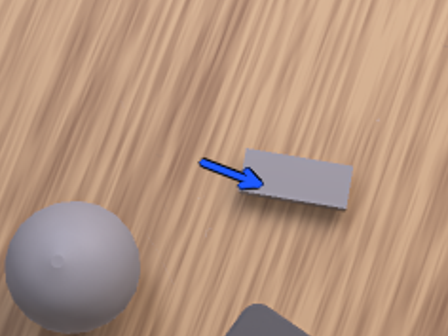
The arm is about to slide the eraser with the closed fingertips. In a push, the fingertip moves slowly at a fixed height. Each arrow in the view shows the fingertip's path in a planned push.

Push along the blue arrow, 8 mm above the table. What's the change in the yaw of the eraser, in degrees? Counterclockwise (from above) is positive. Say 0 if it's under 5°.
9
